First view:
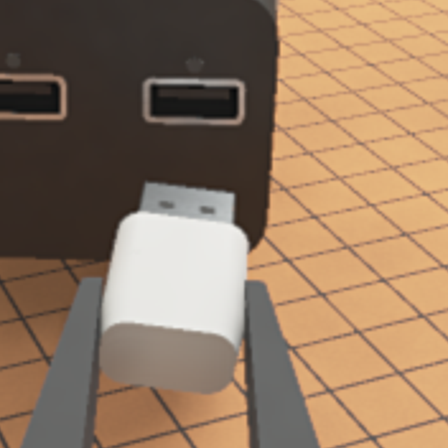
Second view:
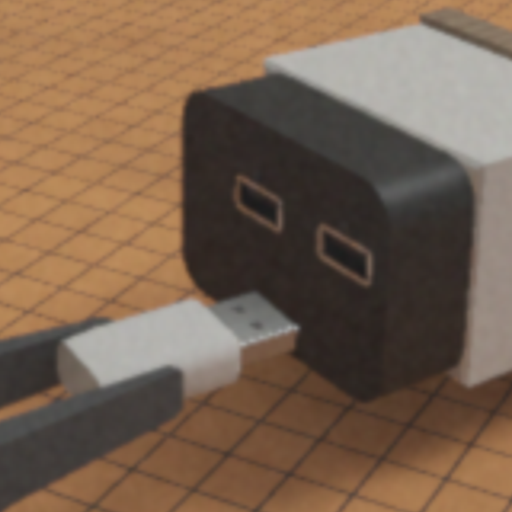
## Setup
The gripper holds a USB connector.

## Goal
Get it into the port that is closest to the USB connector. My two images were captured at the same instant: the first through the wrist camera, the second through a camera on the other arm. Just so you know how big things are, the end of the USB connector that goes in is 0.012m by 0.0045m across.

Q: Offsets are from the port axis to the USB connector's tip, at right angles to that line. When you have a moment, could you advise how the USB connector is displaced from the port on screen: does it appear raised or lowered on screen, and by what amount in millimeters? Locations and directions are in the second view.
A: Lowered, 6.7 mm
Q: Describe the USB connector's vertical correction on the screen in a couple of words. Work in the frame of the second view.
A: Move it up
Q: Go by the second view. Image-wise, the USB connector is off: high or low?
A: Low
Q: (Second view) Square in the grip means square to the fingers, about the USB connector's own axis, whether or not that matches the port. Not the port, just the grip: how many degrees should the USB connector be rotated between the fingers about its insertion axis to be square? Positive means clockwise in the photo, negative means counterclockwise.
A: -6°
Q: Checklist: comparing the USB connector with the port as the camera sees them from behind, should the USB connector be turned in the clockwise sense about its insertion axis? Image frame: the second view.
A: No
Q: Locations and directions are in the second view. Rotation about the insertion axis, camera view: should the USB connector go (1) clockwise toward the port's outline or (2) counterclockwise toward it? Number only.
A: 2
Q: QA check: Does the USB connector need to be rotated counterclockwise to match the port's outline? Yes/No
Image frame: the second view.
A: Yes
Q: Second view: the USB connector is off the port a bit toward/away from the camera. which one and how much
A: away, 4.8 mm
